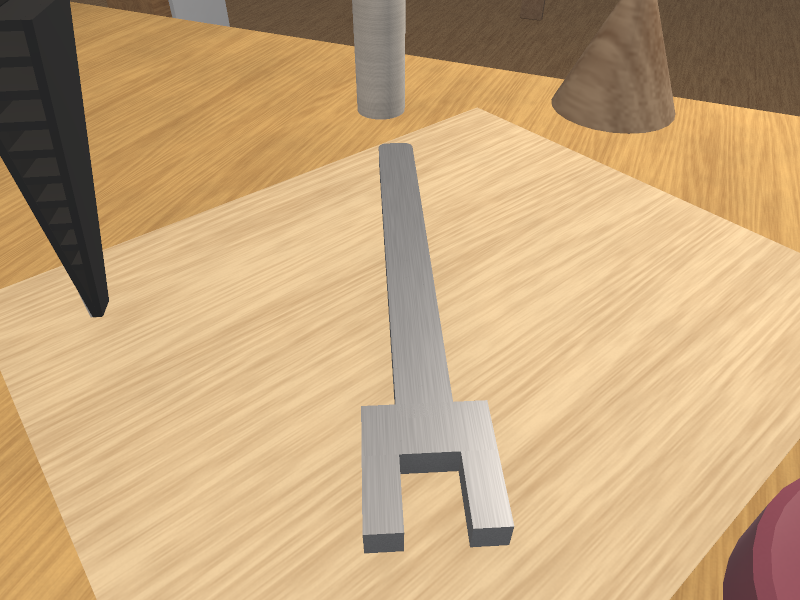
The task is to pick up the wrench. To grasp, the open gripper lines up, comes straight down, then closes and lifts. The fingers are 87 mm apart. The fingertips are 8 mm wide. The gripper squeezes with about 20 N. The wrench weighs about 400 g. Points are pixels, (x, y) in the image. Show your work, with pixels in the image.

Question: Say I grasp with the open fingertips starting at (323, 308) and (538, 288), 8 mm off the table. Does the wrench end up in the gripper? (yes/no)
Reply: Way in: clear.
The fingers overlap it by 3 mm from their tips.
Width at the pads: 18 mm
Once gripped, the pads press on it head-on.
Weight: about 400 g
Center of mass: (411, 295), 5 mm horizontally from the middle of where it's gripped
The pads can hold that.
Answer: yes
